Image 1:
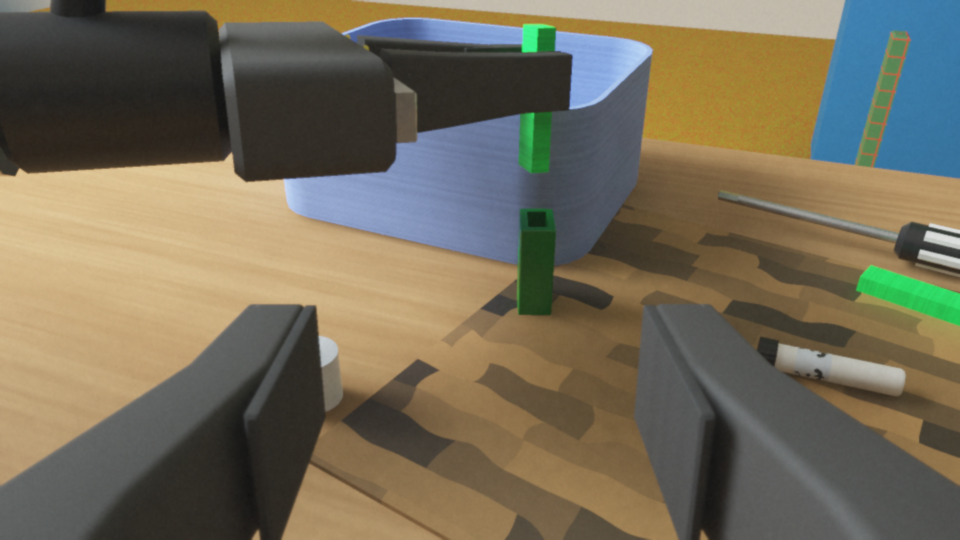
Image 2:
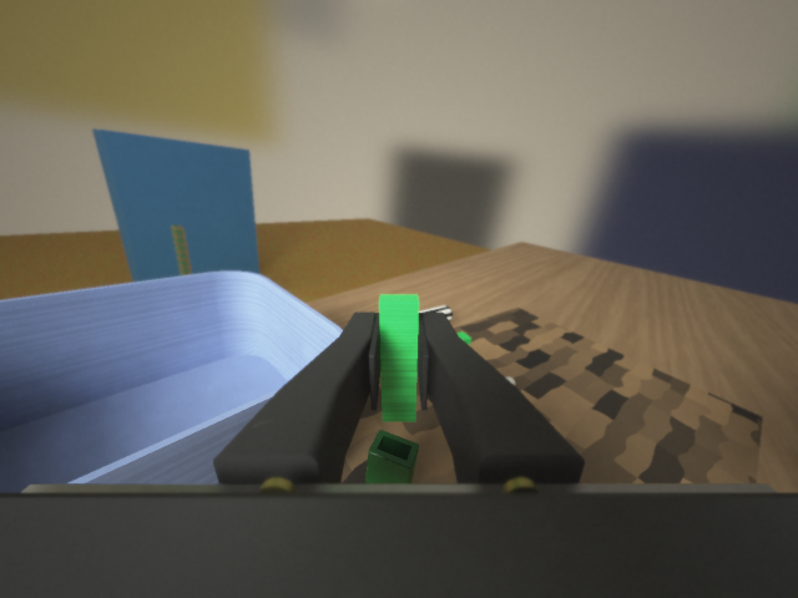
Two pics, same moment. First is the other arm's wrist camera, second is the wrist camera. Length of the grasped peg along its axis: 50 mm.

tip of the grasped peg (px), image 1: [533, 168]

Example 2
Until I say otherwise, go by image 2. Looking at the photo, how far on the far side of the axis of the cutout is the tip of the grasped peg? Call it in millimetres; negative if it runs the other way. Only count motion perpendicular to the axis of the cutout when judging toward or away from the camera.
-2.4

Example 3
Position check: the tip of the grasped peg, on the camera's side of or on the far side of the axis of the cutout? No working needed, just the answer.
camera's side
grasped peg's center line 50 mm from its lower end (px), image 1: [539, 26]
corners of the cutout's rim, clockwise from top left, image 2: [383, 435], [411, 446], [406, 460], [376, 448]
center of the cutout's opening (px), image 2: [394, 447]

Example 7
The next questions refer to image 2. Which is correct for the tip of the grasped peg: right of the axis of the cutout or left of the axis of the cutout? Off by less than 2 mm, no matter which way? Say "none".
none
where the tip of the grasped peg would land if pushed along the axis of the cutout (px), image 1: [531, 219]

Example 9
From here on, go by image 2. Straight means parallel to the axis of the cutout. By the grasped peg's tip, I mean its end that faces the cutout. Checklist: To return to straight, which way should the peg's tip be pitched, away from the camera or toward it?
The tip should be pitched 2° away from the camera.

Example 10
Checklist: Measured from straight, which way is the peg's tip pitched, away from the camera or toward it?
The tip is pitched 2° toward the camera.

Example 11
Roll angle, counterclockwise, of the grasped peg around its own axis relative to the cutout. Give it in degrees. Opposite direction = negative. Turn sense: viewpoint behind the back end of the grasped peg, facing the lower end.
19

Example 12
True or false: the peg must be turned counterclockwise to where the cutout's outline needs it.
False
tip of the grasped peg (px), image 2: [398, 415]
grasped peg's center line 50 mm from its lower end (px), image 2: [398, 297]
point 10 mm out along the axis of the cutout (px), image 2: [397, 430]
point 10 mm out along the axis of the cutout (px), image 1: [538, 195]
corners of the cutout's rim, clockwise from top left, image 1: [526, 211], [546, 211], [548, 227], [528, 227]
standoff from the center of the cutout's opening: 21.1 mm
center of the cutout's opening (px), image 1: [537, 219]

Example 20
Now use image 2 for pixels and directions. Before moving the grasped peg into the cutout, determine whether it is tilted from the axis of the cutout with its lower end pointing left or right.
right

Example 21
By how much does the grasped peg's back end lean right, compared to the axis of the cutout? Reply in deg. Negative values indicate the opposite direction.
-7
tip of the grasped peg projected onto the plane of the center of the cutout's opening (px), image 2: [393, 452]

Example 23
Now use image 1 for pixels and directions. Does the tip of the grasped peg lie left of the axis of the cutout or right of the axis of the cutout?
left

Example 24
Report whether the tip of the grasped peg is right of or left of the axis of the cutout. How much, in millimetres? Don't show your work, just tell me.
left, 2.3 mm
